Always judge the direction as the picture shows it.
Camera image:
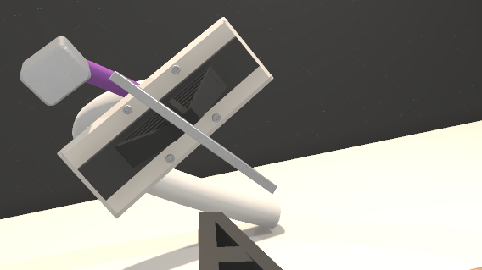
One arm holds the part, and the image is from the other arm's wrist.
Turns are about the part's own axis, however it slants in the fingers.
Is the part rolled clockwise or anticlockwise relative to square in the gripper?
Anticlockwise
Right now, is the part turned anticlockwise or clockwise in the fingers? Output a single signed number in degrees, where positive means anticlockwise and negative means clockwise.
14
